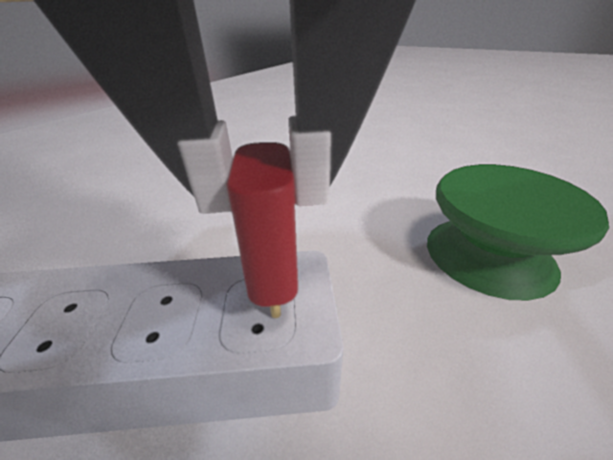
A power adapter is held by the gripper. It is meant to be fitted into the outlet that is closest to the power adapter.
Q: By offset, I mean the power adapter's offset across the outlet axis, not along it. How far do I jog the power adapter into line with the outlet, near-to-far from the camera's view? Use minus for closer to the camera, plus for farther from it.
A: -4.4 mm
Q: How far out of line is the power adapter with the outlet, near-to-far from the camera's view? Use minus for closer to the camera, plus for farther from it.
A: +4.4 mm
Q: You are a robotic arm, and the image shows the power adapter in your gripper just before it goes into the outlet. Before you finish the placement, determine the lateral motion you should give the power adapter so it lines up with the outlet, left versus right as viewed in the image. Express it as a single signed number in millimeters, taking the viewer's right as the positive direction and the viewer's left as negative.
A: -8.3 mm
